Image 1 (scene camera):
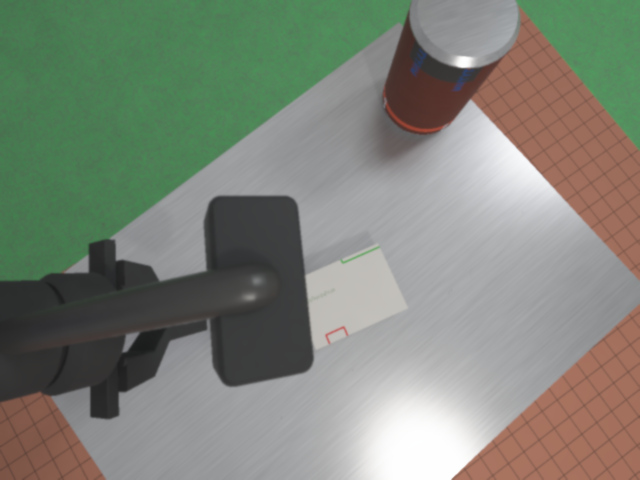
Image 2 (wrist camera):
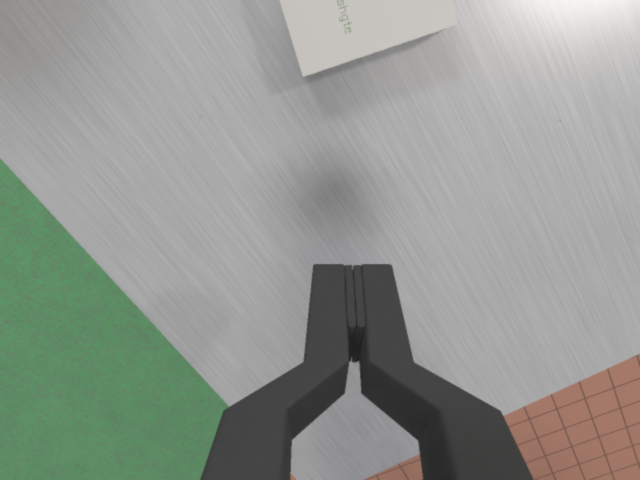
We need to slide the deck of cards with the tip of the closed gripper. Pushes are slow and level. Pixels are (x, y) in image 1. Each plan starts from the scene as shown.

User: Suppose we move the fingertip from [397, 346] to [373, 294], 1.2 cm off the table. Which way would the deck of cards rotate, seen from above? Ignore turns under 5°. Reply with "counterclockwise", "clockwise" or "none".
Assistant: counterclockwise

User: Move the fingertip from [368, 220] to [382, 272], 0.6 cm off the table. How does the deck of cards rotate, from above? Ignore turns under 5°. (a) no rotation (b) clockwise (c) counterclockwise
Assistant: b

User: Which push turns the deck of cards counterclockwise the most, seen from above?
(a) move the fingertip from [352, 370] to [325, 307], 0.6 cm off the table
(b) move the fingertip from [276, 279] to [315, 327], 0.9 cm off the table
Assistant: (b)

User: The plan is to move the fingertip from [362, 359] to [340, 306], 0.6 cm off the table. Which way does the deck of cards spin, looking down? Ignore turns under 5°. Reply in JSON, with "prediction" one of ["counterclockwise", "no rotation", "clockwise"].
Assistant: {"prediction": "clockwise"}
